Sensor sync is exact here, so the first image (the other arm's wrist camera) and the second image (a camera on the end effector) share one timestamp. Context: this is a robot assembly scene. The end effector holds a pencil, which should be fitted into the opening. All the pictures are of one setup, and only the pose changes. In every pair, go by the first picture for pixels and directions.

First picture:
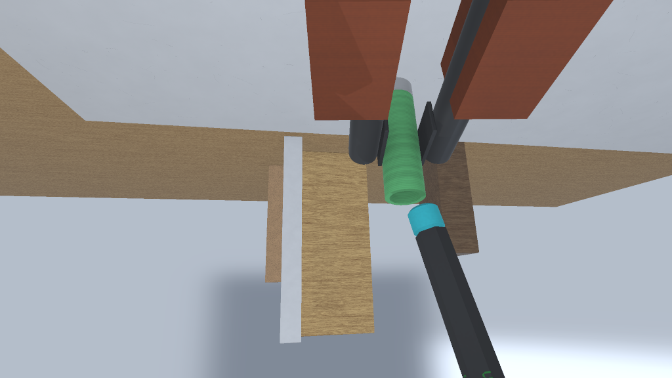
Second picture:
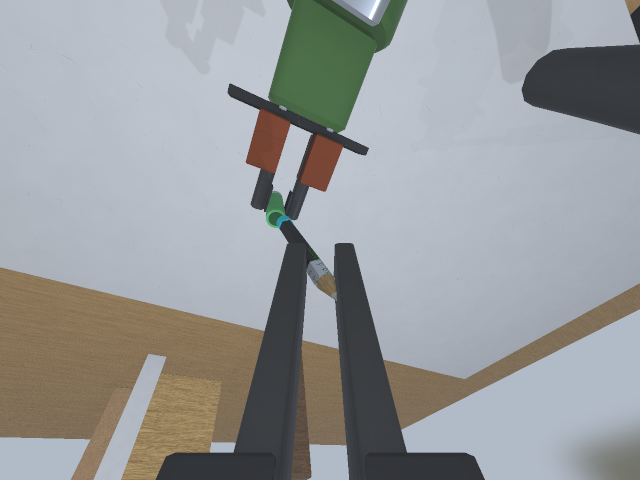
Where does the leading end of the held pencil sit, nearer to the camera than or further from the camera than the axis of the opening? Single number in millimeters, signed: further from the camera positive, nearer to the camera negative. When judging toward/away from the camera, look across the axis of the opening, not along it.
-0.2
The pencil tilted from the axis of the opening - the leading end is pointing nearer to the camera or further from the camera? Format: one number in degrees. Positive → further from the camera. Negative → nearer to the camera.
1
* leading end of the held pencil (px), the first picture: (421, 208)
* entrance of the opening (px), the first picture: (405, 197)
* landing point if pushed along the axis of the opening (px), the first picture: (420, 195)
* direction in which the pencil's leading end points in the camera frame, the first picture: [-0.20, -0.86, 0.48]

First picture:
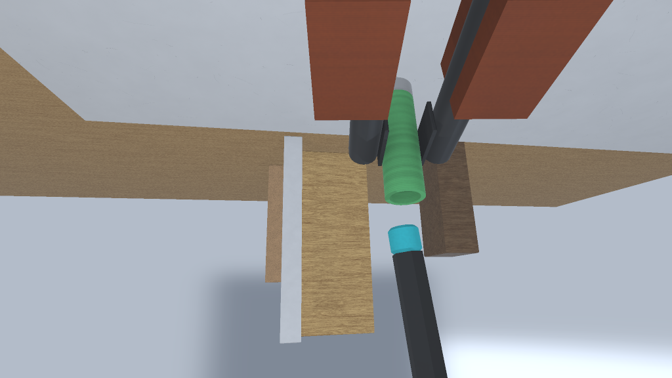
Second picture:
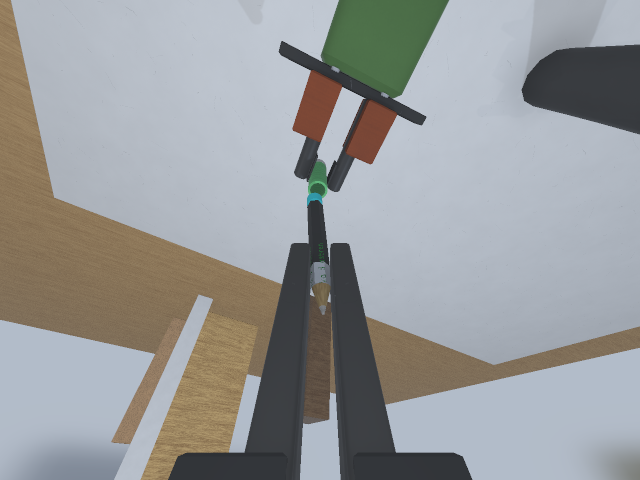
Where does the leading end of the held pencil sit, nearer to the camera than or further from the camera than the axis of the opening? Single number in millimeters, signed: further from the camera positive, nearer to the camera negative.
1.7
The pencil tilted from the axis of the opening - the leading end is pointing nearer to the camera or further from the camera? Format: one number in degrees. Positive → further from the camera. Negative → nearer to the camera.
-7
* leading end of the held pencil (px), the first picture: (402, 227)
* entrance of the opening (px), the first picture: (405, 197)
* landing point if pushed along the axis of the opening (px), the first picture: (399, 199)
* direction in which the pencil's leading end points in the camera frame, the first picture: [-0.11, -0.94, 0.33]

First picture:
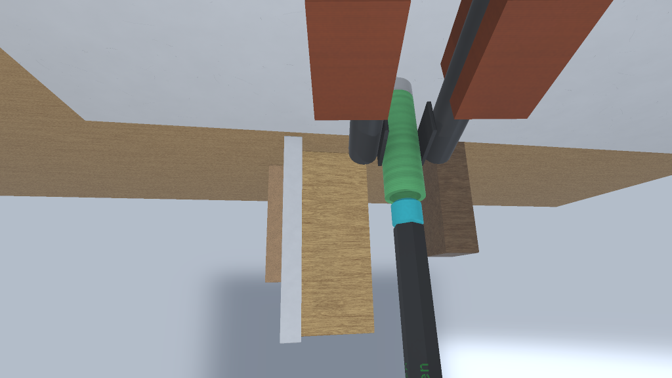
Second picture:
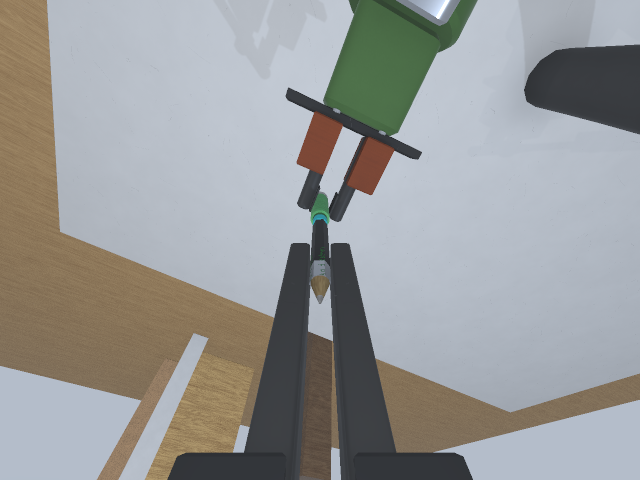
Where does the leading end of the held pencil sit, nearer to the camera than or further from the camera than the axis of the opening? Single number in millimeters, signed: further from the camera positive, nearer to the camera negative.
0.0
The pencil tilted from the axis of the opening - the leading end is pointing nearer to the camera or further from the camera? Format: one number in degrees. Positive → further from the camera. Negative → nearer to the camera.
0
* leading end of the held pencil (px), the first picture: (405, 202)
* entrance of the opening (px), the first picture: (405, 197)
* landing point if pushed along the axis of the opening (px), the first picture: (405, 197)
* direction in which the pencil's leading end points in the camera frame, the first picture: [0.00, -0.91, 0.42]

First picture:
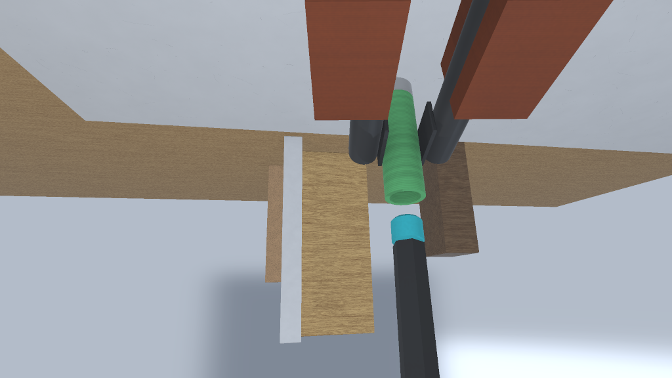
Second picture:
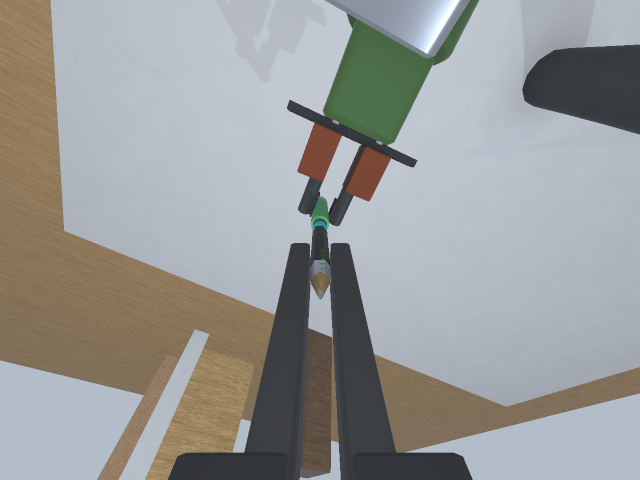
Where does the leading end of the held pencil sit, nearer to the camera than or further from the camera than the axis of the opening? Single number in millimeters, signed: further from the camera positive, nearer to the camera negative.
-1.6
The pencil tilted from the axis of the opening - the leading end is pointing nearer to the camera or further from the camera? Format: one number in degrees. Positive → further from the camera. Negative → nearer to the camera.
6
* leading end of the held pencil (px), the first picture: (406, 219)
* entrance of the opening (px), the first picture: (405, 197)
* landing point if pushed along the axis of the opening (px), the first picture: (403, 195)
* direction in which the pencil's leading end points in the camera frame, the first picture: [0.03, -0.86, 0.51]
